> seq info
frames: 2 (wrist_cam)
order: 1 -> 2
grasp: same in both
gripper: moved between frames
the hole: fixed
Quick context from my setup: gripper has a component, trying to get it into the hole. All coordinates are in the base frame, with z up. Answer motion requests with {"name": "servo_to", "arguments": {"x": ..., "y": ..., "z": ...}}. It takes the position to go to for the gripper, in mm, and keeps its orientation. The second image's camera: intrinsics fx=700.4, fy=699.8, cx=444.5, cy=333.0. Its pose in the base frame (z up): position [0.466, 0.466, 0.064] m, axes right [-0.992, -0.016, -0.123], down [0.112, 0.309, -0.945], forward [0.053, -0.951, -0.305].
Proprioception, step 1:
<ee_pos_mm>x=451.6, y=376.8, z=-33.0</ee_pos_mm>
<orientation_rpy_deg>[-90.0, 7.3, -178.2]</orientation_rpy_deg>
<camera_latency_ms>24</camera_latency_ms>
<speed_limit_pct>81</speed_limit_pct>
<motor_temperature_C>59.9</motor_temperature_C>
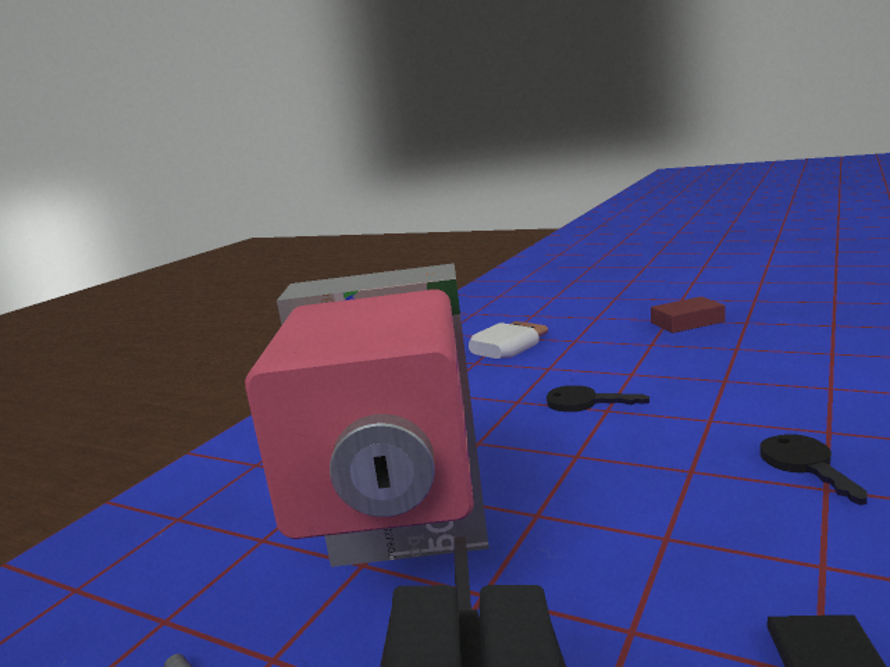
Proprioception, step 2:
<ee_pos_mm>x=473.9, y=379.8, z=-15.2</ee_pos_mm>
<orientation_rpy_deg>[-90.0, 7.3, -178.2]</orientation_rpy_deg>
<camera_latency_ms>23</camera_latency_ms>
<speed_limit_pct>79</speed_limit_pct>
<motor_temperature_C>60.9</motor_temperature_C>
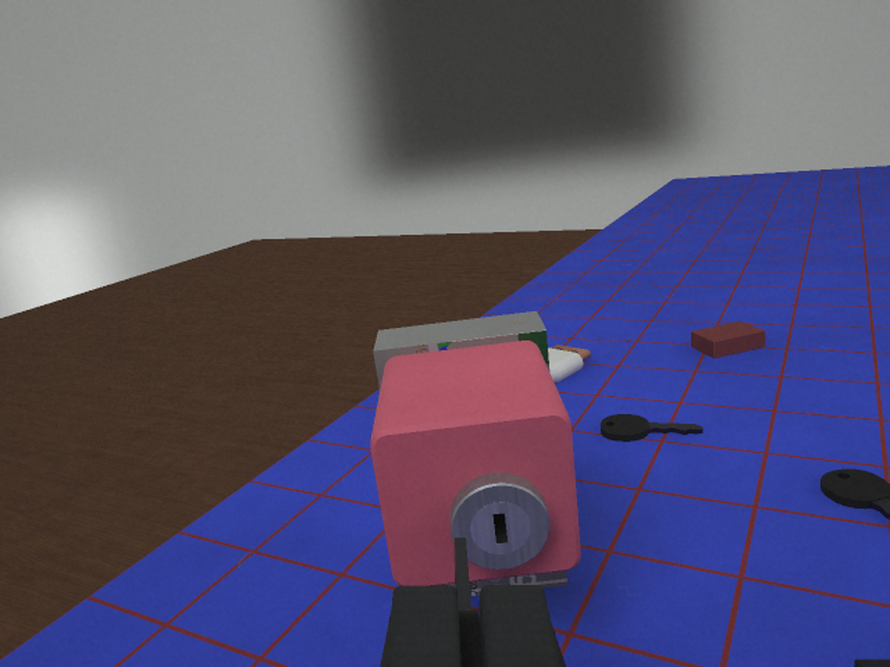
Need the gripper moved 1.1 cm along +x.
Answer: {"name": "servo_to", "arguments": {"x": 484.9, "y": 379.8, "z": -15.2}}
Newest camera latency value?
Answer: 23 ms
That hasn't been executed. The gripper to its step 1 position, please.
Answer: {"name": "servo_to", "arguments": {"x": 451.6, "y": 376.8, "z": -33.0}}
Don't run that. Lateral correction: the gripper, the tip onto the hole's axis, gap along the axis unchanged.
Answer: {"name": "servo_to", "arguments": {"x": 465.5, "y": 379.5, "z": -22.9}}
